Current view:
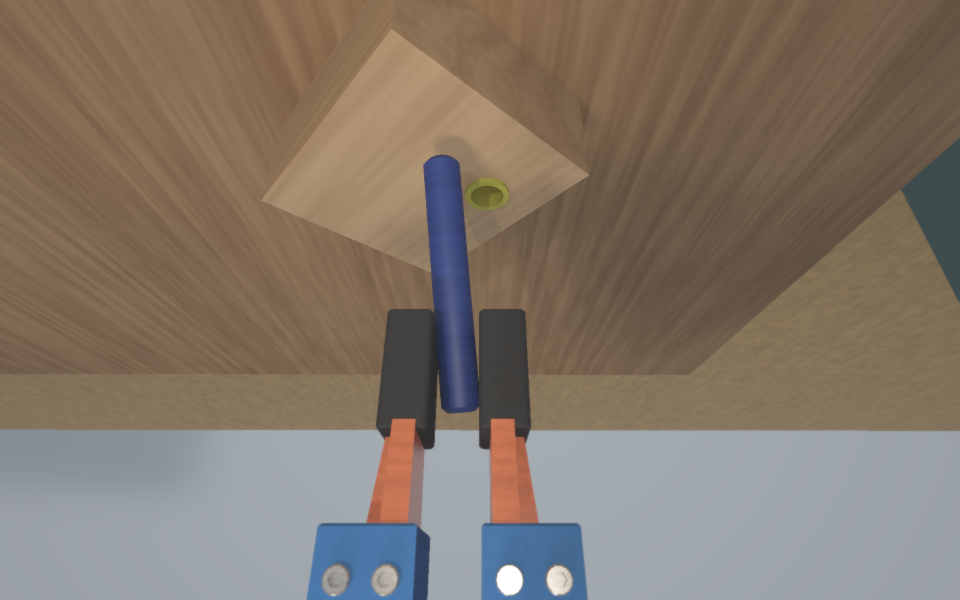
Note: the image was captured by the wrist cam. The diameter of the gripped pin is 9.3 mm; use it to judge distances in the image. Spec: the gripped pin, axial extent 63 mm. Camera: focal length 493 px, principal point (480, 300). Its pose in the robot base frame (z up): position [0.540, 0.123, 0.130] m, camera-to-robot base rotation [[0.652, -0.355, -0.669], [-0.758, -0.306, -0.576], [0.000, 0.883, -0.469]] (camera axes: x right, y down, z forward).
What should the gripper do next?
Swing the gripped pin's back end 6 degrees to the left and 18 degrees toward the viewer, pivoting on its tip. Shift the gripped pin 12.9 mm to the right and 21.1 mm away from the viewer. Then push it straight in.
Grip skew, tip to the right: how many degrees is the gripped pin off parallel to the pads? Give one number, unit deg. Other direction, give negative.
-5
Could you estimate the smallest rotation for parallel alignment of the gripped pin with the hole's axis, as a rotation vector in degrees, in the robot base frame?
[-16, 10, 0]
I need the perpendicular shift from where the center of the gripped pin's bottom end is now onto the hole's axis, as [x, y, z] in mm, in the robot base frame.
[-8.4, -23.2, 0.0]
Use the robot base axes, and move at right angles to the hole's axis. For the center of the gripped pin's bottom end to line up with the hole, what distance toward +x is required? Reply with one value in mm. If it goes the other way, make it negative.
-8.4
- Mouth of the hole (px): (487, 196)
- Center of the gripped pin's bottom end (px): (441, 160)
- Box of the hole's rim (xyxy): [470, 185, 503, 207]
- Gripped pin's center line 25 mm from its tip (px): (448, 255)
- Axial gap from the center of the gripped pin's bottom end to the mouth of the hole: 6.2 mm
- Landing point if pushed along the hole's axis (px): (442, 142)
